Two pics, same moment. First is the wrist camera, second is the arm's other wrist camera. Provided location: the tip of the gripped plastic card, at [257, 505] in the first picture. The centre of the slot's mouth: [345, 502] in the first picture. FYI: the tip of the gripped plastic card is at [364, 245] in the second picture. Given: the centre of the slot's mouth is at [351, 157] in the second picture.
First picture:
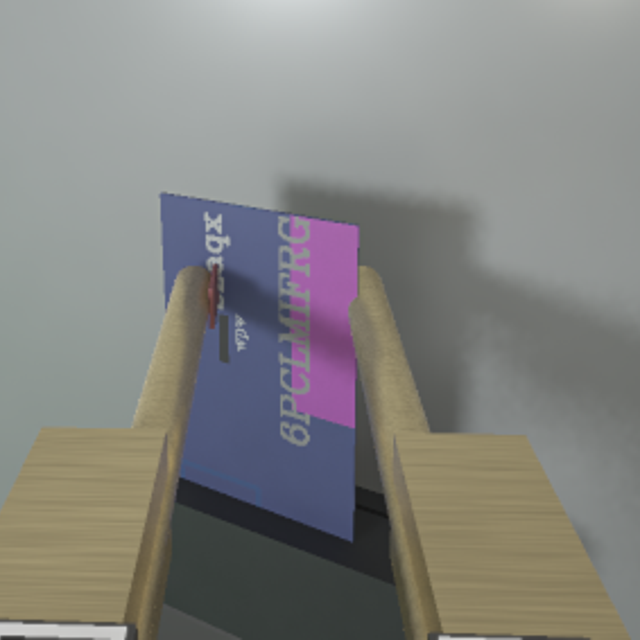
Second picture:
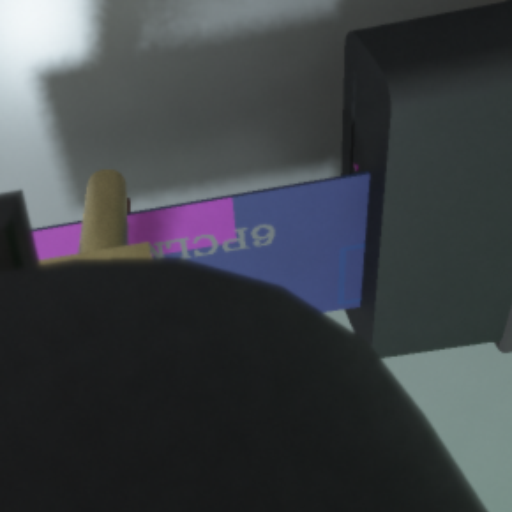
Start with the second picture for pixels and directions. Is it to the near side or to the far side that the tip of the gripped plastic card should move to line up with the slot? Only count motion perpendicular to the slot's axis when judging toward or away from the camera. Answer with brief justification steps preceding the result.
The second picture: leading end at [364, 245], slot at [351, 157]
The first picture: leading end at [257, 505], slot at [345, 502]
Let g be the gap along the axis, d the offset away from the second picture's camera, and s the offset downward in the second picture
s ≈ 22.5 mm
In the second picture it looks 1.9 mm out along the axis: 0.96 g + 0.27 d - 0.02 s = 1.9
In the first picture it looks -23.5 mm across the axis (right is positive): -0.52 d - 0.86 s = -23.5
Solving: g = 0.2 mm, d = 8.0 mm
Answer: Near side
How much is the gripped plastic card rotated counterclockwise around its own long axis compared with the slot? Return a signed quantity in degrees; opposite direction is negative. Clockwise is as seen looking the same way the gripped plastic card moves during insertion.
-1
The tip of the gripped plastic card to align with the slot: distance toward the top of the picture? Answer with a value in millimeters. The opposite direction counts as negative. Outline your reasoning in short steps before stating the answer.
Leading end at [364, 245], slot at [351, 157]
Gap along the axis ≈ 0.2 mm
Pushed straight in, it lands at [365, 244]
Its miss has a component of 88.5 px toward the bottom of the picture
Scale that way ≈ 3.94 px/mm
Offset = 88.5 / 3.94 = 22.5 mm
Answer: 22.5
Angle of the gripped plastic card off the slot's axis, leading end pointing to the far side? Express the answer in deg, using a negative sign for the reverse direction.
0
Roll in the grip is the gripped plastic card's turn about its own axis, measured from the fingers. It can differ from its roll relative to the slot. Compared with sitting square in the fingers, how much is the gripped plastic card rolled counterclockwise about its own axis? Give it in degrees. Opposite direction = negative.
-25
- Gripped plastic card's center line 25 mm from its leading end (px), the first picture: [256, 424]
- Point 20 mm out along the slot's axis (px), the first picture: [346, 438]
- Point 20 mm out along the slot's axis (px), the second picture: [274, 171]
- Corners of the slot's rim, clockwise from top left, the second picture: [353, 72], [356, 76], [350, 229], [347, 224]
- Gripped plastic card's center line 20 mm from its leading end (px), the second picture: [288, 257]
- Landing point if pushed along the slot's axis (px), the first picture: [257, 505]
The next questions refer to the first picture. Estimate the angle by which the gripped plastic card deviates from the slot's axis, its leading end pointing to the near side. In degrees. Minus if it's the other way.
0
